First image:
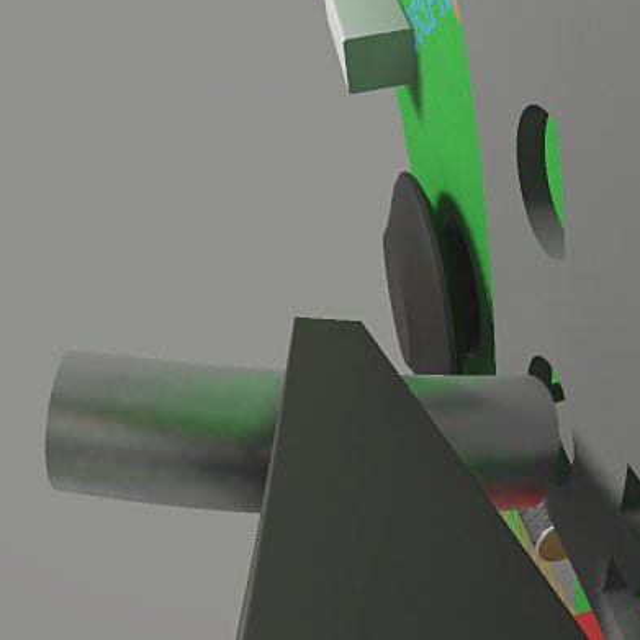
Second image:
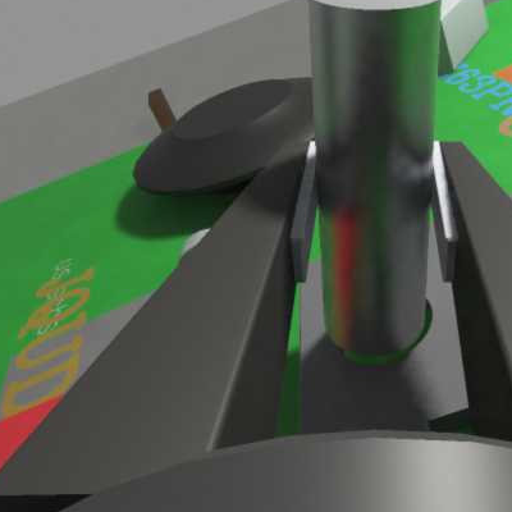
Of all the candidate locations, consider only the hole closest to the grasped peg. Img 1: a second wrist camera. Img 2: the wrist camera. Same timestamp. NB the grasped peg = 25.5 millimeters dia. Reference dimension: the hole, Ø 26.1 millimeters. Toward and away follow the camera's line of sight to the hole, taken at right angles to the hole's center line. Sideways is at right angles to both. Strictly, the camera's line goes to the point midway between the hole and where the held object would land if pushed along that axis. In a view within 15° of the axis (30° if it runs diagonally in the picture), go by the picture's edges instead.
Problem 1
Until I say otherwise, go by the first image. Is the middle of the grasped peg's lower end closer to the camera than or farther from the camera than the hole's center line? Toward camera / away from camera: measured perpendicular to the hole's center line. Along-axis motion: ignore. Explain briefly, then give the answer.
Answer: The first image: tip at (525, 442), hole at (548, 421)
The second image: tip at (374, 316), hole at (384, 323)
Let g be the gap along the axis, d the offset away from the first image's camera, and s the offset downward in the first image
s ≈ 2.8 mm
In the first image it looks 5.0 mm out along the axis: 0.96 g + 0.29 d = 5.0
In the second image it looks -1.7 mm across the axis (right is positive): -0.55 d - 0.84 s = -1.7
Solving: g = 5.6 mm, d = -1.2 mm
So: Closer

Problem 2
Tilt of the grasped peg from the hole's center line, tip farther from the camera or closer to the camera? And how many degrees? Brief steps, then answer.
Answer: If it were straight, the grasped peg would be seen about 75° from end-on
It's seen about 62° from end-on
Its back end leans 75 - 62 = 13° closer to the camera, so its tip points farther from the camera
So: 13° farther

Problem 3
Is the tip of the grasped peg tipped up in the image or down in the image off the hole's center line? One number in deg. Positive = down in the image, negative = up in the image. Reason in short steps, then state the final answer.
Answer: Tip at (525, 442)
50 mm back along its center line: (255, 440)
If it were straight, that would be at (259, 490)
The difference has a component of 48.7 px up in the image
At about 5.46 px/mm, that's 48.7 / 5.46 = 8.9 mm
Its back end leans asin(8.9 / 50) = 10° that way, so its tip points down in the image
So: 10

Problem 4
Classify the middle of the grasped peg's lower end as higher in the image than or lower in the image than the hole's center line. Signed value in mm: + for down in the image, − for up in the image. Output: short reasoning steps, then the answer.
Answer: Tip at (525, 442), hole at (548, 421)
Gap along the axis ≈ 5.6 mm
Pushed straight in, it lands at (553, 435)
Its miss has a component of 14.6 px down in the image
Scale that way ≈ 5.13 px/mm
Offset = 14.6 / 5.13 = 2.8 mm
So: 2.8
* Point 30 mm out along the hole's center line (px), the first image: (395, 455)
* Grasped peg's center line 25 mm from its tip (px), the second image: (374, 236)
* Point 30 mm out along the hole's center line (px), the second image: (349, 232)
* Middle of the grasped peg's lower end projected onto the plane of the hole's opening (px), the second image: (380, 332)

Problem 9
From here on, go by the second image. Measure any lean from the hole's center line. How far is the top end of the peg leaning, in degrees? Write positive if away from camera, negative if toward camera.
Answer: -6°

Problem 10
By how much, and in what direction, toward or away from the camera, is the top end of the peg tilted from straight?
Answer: 6° toward the camera

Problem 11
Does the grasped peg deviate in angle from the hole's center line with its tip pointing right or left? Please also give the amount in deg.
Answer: 16° left
